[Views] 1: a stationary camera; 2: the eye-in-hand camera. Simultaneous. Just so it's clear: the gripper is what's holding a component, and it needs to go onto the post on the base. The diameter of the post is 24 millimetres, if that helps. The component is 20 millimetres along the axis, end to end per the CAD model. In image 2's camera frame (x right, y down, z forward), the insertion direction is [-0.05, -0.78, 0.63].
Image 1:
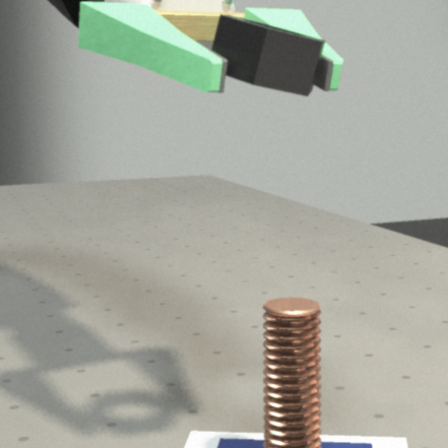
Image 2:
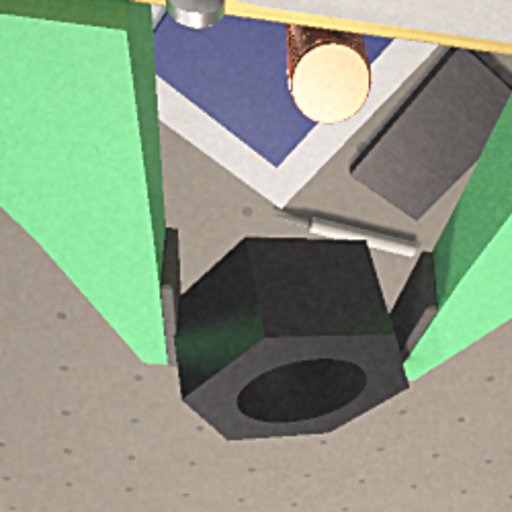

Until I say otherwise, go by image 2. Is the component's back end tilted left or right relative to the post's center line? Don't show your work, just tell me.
right
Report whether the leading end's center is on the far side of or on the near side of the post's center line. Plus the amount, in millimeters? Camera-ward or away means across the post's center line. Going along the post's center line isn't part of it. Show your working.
Image 2: leading end at (282, 303), post at (330, 85)
Image 1: leading end at (260, 80), post at (291, 304)
Let g be the gap along the axis, d the offset away from image 2's camera, and s the offset to the right in image 2
s ≈ -16.1 mm
In image 2 it looks 36.2 mm out along the axis: 0.42 g + 0.9 d + 0.09 s = 36.2
In image 1 it looks 83.0 mm out along the axis: 0.97 g - 0.19 d + 0.18 s = 83.0
Solving: g = 88.6 mm, d = 0.5 mm
Answer: 0.5 mm to the far side
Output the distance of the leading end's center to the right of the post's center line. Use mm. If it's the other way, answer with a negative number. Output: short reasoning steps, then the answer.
Leading end at (282, 303), post at (330, 85)
Gap along the axis ≈ 89.1 mm
Pushed straight on, it lands at (274, 93)
Its miss has a component of 56.7 px left
Scale that way ≈ 3.51 px/mm
Offset = 56.7 / 3.51 = 16.2 mm
Answer: -16.2
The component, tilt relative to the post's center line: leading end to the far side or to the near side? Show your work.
Leading end at (282, 303)
20 mm back along its center line: (302, 391)
If it were straight, that would be at (285, 378)
The difference has a component of 18.0 px to the far side
At about 3.63 px/mm, that's 18.0 / 3.63 = 5.0 mm
Its back end leans asin(5.0 / 20) = 14° that way, so its leading end points to the near side
Answer: near side
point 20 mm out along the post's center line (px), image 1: (291, 255)
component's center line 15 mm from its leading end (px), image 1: (270, 41)
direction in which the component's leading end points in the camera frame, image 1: [-0.25, 0.95, 0.20]
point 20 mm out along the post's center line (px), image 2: (336, 120)
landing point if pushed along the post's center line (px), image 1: (262, 312)
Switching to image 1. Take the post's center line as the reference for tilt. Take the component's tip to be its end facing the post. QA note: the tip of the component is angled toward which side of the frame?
Left
